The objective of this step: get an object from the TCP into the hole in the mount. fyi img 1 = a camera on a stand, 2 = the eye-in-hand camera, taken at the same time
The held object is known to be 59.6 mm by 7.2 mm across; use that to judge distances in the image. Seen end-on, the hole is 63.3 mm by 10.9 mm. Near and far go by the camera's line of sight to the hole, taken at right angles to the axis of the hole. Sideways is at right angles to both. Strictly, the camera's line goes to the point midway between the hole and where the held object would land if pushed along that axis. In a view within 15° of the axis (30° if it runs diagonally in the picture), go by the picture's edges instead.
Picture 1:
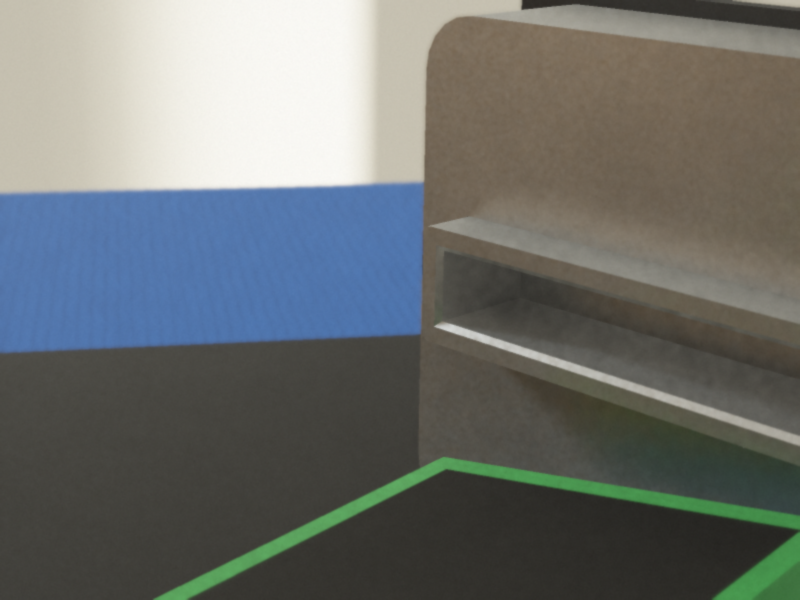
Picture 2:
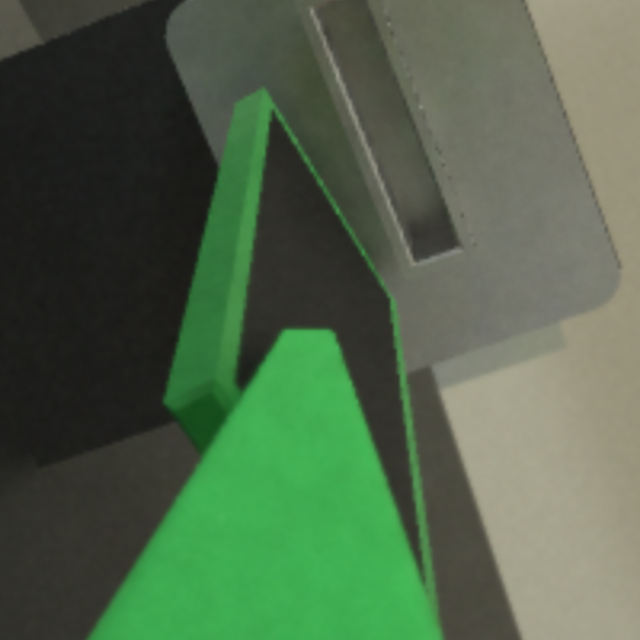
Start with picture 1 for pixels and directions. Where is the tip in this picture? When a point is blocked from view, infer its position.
(630, 510)
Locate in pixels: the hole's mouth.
(611, 339)
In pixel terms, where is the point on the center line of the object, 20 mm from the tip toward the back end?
(544, 564)
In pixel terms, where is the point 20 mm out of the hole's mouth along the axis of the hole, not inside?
(511, 374)
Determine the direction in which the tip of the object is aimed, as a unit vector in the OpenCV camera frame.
[0.63, -0.22, 0.74]
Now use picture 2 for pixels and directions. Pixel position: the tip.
(318, 203)
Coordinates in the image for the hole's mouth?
(387, 131)
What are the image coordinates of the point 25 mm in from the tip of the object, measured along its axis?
(317, 250)
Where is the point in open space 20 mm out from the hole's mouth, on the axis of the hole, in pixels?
(389, 153)
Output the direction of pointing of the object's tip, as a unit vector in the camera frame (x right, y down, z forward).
[0.03, -0.32, 0.95]
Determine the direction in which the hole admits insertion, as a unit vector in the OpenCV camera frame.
[0.07, -0.22, 0.97]
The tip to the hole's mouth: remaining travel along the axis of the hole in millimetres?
5.4 mm
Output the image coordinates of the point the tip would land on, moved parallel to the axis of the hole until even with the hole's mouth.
(319, 197)
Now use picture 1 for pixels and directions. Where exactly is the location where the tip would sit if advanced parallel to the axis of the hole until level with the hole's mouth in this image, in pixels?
(655, 498)
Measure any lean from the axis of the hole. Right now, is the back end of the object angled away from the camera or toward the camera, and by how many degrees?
Toward the camera, 5 degrees
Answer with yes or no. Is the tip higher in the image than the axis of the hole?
No
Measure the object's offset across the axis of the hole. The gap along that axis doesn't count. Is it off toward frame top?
No
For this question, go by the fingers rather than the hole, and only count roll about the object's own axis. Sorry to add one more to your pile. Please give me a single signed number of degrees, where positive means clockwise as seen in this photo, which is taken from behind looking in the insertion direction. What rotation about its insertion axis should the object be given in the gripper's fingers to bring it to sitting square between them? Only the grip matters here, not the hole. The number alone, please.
30
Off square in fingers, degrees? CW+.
-30°
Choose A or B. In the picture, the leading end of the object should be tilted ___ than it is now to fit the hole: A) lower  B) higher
A
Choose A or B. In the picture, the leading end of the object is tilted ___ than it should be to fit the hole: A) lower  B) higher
B
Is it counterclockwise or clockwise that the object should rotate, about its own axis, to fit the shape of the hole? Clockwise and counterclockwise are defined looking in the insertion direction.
Clockwise
